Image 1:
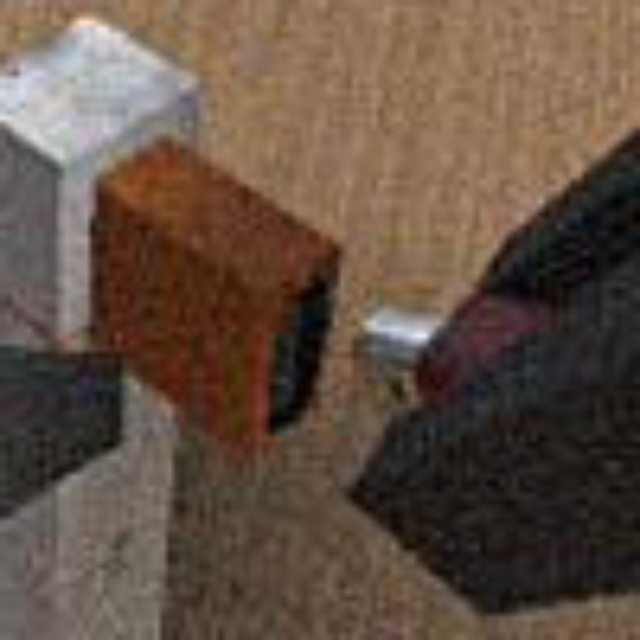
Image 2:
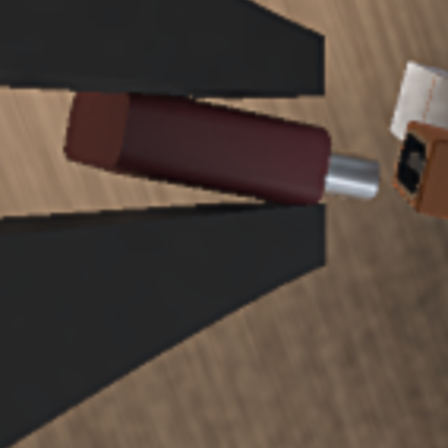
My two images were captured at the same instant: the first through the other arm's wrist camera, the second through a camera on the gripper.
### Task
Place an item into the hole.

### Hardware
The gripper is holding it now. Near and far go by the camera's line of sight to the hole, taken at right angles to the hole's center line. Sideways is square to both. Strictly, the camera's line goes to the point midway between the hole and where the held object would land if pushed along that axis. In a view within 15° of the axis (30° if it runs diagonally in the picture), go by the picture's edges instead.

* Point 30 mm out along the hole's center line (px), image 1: [631, 589]
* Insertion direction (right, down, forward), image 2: [0.97, 0.24, 0.08]
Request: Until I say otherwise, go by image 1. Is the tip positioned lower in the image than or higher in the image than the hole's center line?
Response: Higher
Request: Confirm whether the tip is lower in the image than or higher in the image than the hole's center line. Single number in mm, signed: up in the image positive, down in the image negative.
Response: 2.0
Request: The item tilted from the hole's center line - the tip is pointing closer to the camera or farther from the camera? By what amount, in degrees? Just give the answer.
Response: Farther, 21°
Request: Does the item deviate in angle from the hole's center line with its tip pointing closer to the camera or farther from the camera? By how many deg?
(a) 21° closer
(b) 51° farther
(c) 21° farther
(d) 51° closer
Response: c
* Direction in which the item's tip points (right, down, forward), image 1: [-0.60, -0.09, 0.80]
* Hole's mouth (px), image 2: [411, 163]
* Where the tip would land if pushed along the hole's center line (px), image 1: [325, 343]
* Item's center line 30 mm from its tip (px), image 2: [107, 128]
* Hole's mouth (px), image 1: [297, 358]
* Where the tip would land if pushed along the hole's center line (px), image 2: [402, 189]
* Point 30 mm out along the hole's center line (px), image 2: [154, 99]
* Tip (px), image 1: [396, 392]
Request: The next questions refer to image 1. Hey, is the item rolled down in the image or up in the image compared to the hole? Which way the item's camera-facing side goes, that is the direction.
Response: Down
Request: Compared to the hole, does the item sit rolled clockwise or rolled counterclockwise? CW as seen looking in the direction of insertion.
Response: Counterclockwise
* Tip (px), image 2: [345, 175]
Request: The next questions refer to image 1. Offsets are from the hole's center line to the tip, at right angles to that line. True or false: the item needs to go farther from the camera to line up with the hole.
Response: False
